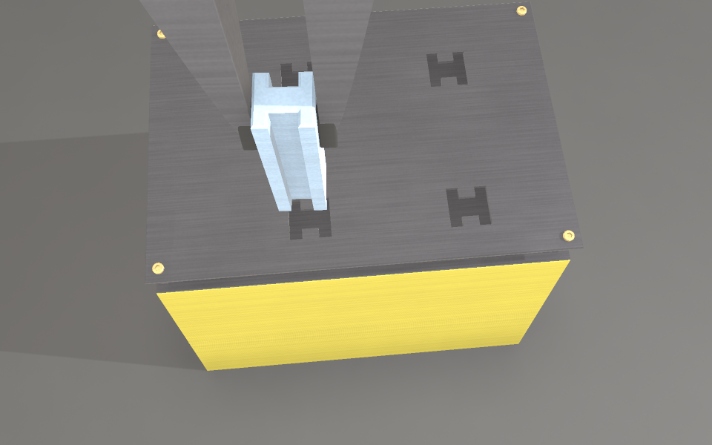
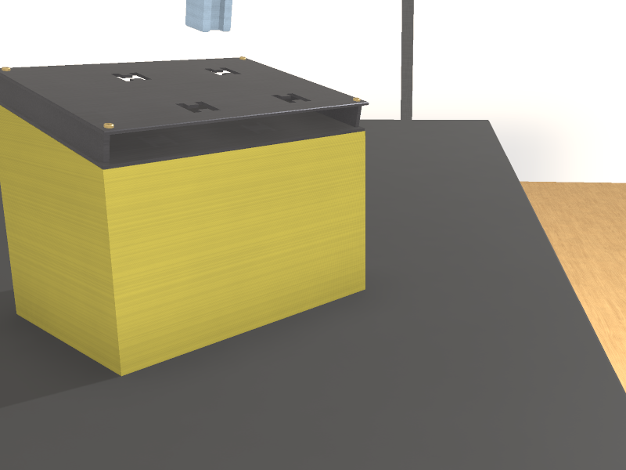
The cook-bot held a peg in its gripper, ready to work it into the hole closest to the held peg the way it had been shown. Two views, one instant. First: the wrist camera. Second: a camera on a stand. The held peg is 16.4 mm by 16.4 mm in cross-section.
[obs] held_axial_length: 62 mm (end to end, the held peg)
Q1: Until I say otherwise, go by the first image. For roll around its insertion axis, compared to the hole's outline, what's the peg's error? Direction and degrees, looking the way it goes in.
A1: Clockwise 4°
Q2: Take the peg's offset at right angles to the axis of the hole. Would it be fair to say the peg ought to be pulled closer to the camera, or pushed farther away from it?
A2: pushed
